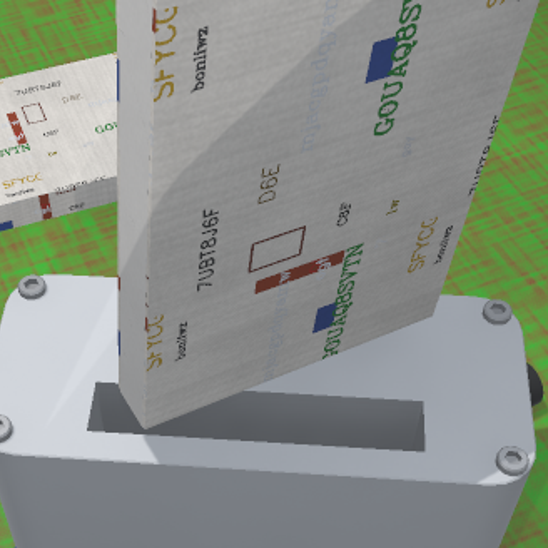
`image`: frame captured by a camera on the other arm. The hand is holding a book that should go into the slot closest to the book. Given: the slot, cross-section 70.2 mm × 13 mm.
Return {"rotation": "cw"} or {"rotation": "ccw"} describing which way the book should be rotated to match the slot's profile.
{"rotation": "cw"}
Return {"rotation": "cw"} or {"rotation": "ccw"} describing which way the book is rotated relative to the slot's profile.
{"rotation": "ccw"}
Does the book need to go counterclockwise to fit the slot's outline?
No
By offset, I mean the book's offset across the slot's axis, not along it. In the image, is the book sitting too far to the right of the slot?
Yes
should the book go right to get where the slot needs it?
no
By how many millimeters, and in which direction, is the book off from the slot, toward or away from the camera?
8.7 mm away from the camera
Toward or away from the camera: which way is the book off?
Away from the camera
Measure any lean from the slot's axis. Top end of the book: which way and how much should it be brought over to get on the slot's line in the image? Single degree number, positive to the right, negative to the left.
-4.4°
